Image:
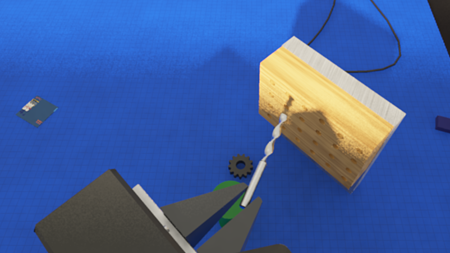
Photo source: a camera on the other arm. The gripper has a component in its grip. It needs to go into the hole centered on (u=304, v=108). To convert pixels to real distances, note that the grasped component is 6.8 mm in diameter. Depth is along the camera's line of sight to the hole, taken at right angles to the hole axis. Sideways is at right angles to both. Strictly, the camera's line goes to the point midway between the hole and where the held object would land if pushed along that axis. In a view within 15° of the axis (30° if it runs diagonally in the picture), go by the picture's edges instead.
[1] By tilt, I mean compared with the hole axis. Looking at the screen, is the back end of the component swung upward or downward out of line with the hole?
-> downward
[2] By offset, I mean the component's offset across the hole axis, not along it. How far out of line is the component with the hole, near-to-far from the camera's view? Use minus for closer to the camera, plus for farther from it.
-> -20.9 mm
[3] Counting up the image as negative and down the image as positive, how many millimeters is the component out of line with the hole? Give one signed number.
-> -7.2 mm
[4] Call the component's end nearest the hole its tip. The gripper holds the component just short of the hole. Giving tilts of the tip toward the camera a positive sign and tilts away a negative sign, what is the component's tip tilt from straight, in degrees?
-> -7.6°
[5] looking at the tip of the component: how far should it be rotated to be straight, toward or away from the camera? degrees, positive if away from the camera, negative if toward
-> -7.6°
